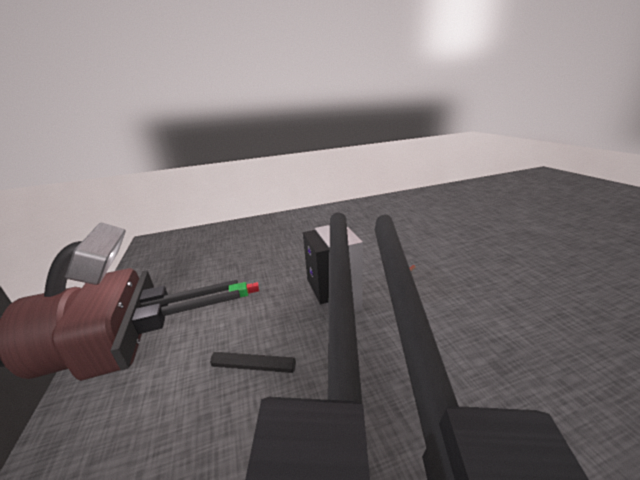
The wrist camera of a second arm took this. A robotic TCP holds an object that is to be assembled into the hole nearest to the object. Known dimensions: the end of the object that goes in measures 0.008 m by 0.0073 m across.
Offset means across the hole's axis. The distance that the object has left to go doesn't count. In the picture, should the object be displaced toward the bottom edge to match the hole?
No
